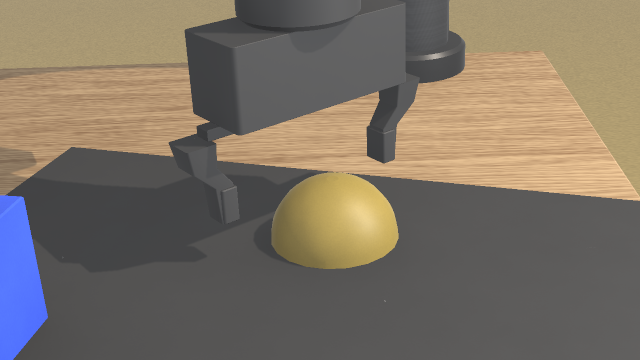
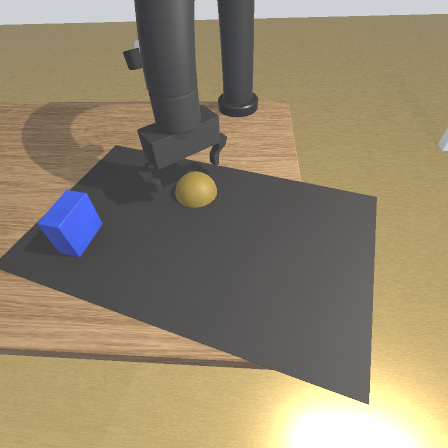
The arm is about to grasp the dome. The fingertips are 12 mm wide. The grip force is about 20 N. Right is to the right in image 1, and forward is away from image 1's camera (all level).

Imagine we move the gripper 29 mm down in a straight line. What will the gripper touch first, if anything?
The table
